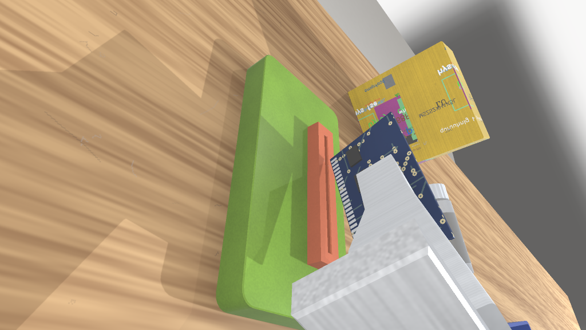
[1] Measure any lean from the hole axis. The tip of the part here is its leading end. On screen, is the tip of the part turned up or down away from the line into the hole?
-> down
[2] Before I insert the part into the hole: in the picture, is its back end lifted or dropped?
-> Lifted
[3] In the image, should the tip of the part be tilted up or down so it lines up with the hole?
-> up
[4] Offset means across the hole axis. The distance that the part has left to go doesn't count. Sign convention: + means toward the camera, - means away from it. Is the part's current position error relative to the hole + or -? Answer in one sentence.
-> The error is +.
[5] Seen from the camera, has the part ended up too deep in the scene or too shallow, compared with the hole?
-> Too shallow
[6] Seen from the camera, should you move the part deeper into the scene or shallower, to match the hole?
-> Deeper
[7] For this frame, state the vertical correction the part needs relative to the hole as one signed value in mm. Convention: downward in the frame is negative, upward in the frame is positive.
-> +13.2 mm
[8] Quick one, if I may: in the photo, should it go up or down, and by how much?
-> Up, 13.2 mm
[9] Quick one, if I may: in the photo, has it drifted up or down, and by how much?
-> Down, 13.2 mm
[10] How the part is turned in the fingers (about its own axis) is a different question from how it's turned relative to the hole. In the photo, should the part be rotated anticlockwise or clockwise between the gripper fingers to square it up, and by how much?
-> It should be rotated 26° clockwise between the fingers.
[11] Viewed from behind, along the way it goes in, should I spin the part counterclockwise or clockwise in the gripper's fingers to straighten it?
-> clockwise
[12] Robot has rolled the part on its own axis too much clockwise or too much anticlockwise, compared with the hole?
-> anticlockwise
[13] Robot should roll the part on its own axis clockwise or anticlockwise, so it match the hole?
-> clockwise
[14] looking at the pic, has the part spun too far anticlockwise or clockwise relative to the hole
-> anticlockwise
